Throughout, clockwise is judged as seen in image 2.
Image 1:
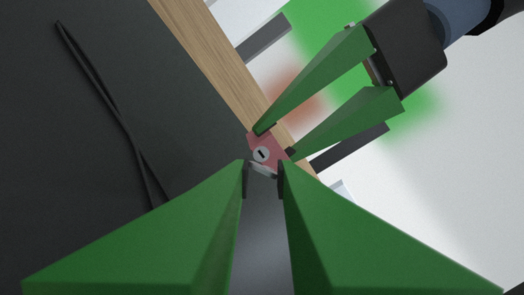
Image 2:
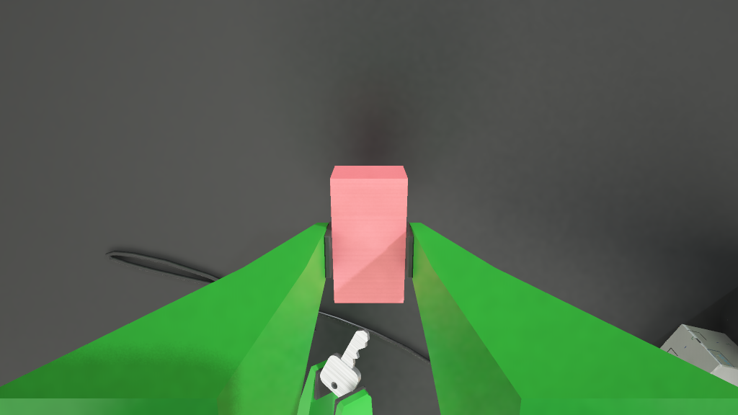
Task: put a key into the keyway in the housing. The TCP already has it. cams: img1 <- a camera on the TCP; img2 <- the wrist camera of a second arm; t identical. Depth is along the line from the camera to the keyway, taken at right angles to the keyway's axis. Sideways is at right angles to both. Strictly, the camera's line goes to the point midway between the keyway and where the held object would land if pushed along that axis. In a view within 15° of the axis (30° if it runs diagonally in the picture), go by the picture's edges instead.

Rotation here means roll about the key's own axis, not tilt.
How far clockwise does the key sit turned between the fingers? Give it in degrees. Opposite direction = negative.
-24.9

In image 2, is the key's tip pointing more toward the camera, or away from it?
toward

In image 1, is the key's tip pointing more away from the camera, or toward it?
away
